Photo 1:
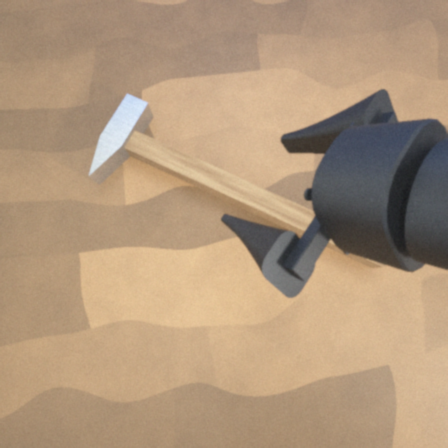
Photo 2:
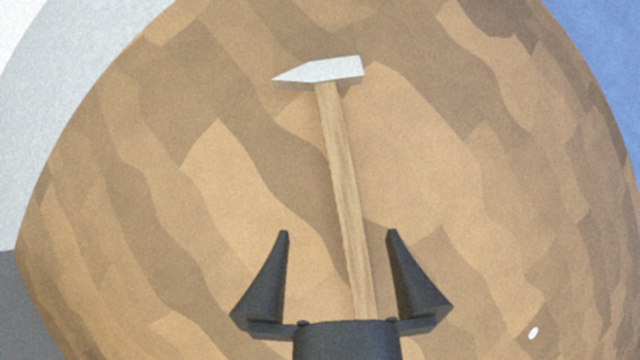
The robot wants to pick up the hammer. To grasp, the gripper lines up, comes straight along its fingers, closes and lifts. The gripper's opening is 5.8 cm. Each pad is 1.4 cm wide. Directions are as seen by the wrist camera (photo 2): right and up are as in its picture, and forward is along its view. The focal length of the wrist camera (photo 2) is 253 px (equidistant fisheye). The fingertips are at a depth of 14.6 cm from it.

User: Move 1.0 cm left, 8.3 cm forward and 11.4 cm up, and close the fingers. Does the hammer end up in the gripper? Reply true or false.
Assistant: true

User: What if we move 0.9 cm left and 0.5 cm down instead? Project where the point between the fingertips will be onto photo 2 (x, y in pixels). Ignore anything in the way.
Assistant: [322, 244]

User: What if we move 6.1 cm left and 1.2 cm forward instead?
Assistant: [243, 230]
